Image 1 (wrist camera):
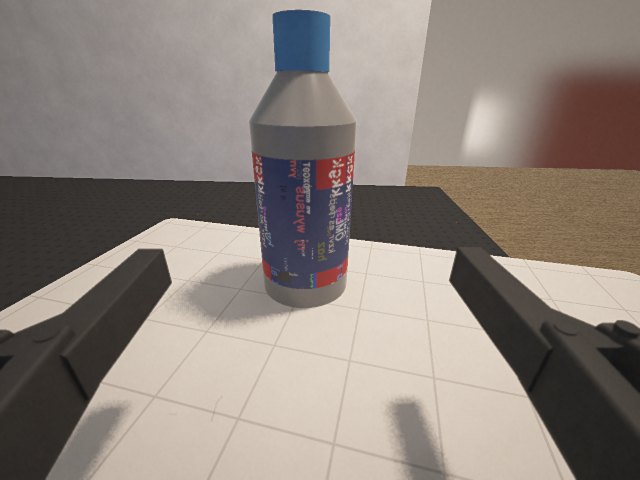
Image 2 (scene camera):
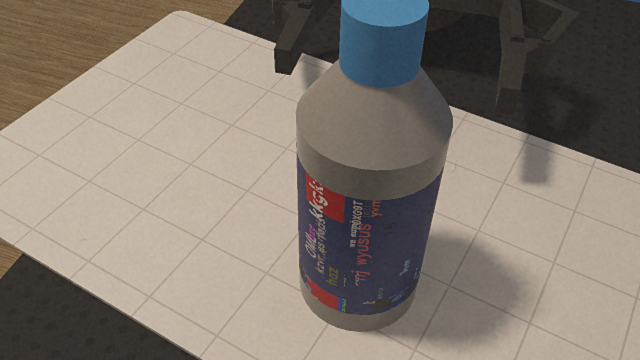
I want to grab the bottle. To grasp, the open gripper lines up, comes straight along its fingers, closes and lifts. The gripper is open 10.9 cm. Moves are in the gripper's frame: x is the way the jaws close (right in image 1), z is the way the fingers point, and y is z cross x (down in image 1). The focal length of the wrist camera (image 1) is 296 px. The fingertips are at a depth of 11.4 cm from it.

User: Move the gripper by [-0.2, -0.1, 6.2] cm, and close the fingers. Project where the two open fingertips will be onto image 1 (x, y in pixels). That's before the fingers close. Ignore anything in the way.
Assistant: [211, 206] and [403, 206]

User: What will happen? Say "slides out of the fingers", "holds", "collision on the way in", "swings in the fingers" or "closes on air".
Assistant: slides out of the fingers
